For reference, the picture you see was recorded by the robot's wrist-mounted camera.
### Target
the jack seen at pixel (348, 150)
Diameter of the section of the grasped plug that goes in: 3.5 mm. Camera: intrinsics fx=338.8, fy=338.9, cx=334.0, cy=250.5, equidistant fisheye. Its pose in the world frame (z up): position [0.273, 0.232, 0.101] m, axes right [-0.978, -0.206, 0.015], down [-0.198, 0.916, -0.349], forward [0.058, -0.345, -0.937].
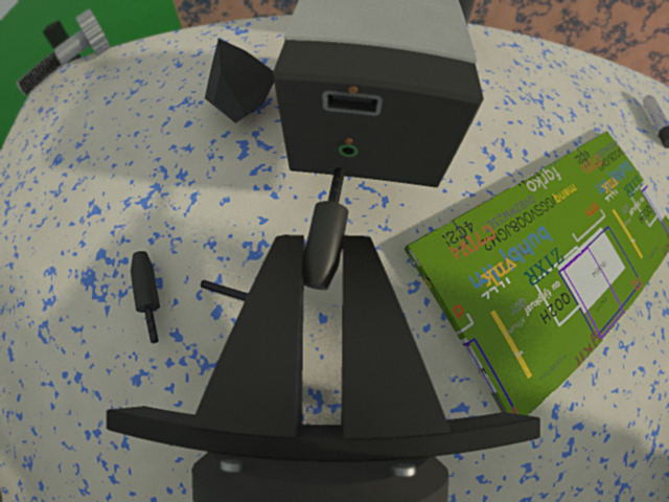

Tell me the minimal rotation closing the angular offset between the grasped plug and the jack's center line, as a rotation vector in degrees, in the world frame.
[2, 0, 4]
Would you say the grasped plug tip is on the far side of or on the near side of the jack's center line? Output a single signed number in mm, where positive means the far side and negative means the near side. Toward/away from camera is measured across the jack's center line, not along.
7.6
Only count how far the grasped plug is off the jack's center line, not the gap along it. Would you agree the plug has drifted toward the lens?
No
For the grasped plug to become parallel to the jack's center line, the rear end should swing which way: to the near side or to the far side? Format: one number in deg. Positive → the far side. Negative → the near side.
-2.1
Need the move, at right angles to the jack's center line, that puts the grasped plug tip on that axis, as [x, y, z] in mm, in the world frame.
[-2.0, -0.2, 7.6]
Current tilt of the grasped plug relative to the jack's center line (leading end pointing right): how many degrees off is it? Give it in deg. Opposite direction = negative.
3.8
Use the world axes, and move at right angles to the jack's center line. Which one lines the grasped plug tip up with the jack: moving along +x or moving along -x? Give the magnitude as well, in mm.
-x, 2.0 mm
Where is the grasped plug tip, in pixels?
(340, 169)
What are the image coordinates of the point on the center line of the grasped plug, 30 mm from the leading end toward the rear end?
(321, 260)
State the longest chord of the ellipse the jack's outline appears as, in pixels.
13 px
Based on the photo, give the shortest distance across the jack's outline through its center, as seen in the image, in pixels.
8 px
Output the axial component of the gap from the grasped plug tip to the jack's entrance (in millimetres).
1.9 mm
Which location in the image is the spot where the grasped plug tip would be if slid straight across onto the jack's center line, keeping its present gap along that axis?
(347, 156)
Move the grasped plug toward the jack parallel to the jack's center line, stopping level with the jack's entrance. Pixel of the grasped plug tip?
(340, 164)
